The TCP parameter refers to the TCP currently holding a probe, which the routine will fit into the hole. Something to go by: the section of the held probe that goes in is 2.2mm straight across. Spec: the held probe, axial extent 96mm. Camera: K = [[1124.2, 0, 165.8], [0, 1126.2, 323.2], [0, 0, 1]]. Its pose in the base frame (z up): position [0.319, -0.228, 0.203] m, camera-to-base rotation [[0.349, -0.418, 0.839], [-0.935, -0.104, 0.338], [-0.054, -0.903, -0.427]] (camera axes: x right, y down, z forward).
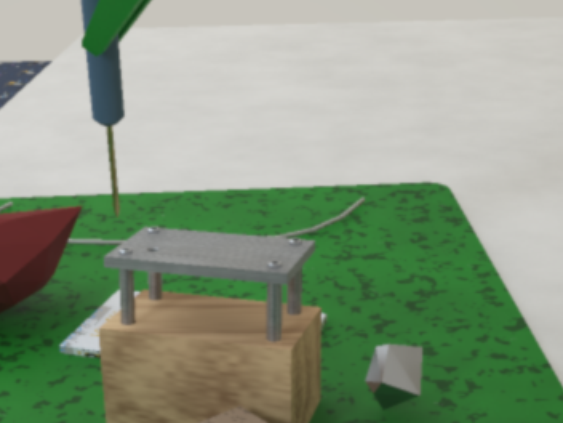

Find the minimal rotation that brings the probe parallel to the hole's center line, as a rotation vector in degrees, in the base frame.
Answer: [-4, 15, 0]
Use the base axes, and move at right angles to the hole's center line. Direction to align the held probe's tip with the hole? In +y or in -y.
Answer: -y
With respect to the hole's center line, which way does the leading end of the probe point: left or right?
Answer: right
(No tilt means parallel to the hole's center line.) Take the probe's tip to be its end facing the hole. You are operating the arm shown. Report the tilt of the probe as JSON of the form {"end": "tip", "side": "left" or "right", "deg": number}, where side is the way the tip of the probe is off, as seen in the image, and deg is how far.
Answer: {"end": "tip", "side": "right", "deg": 2.1}
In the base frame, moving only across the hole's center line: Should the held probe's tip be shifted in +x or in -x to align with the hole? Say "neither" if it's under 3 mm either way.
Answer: neither
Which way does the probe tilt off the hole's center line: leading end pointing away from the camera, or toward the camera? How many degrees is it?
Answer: away, 15.5°
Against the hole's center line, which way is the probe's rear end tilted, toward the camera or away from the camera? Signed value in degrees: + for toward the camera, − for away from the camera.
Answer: 15.5
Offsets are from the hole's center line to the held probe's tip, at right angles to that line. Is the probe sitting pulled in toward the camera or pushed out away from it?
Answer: Pushed out away from the camera, 3.0 mm.
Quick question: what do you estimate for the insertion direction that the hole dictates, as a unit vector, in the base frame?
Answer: [-0.08, 0.00, -1.00]
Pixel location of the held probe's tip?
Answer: (117, 217)
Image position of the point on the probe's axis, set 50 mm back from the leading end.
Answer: (105, 78)
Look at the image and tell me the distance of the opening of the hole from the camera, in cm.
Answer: 38.0 cm
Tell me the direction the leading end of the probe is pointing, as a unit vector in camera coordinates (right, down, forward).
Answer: [0.05, 0.80, 0.59]
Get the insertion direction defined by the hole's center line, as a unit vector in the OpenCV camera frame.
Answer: [0.02, 0.93, 0.36]
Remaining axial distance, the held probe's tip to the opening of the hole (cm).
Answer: 1.06 cm
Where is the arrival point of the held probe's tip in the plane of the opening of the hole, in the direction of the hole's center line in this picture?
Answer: (118, 247)
